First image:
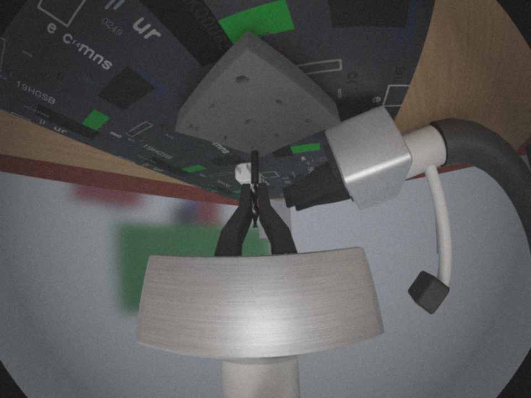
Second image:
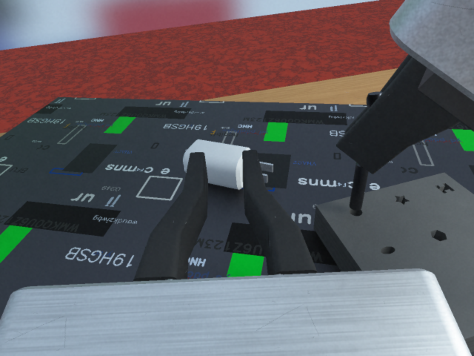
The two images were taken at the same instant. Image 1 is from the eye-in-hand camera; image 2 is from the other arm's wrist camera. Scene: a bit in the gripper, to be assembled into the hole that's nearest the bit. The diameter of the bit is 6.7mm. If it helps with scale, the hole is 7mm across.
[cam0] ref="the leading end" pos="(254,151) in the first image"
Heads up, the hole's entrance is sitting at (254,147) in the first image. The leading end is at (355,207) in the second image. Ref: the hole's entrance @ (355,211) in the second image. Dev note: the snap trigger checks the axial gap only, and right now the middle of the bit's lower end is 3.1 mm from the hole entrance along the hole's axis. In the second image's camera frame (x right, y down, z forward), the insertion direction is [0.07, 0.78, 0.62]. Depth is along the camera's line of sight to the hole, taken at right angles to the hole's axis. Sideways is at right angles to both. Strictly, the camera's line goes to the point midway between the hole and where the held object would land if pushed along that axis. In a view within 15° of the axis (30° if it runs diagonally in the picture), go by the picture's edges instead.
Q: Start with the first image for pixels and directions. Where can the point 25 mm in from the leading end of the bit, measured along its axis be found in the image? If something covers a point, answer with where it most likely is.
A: (254,178)
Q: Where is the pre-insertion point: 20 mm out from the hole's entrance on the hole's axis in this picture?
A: (255,168)
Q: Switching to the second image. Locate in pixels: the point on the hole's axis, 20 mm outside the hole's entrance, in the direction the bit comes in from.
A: (361,184)
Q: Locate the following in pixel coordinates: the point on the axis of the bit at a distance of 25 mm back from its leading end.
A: (361,170)
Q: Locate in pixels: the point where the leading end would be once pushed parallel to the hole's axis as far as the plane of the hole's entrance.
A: (354,211)
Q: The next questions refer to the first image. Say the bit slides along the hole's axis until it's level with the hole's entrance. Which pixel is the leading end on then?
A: (254,148)
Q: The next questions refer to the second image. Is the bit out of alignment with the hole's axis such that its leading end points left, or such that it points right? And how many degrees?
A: 1° right
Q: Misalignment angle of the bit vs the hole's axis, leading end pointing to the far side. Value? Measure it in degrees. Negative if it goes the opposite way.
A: -1
